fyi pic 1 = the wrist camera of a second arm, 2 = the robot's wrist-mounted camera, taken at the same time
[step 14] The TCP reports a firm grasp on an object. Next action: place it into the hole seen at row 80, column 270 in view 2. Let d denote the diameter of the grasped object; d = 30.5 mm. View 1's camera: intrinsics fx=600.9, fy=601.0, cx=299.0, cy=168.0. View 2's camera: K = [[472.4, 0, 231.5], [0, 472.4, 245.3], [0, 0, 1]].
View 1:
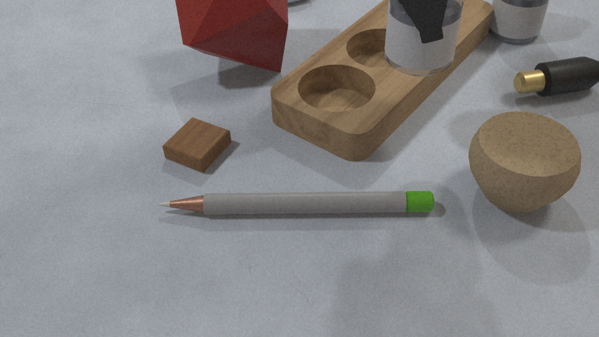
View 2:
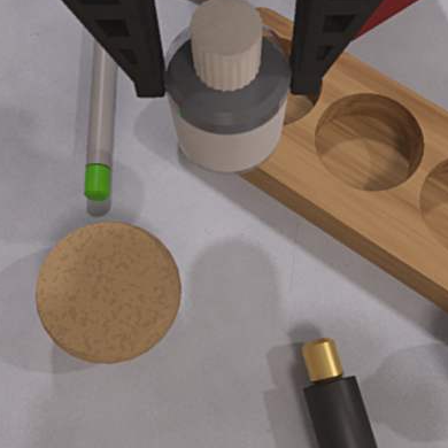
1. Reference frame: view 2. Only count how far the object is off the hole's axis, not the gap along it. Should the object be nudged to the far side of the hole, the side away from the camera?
Yes
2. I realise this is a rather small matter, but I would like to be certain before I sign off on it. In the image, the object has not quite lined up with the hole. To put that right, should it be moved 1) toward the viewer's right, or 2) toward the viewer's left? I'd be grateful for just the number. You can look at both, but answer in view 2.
1
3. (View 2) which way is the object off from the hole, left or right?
left
